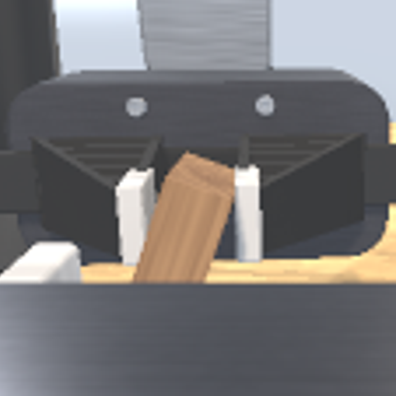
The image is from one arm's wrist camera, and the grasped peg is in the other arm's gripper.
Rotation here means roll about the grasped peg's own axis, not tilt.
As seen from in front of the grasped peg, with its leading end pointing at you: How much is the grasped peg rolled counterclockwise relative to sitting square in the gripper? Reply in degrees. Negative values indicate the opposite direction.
-21

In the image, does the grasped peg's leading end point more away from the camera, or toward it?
Toward

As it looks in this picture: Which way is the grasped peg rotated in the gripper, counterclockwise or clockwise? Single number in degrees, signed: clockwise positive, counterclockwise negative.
21

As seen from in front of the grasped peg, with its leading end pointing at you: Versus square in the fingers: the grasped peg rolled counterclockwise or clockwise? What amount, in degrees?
Clockwise, 21 degrees
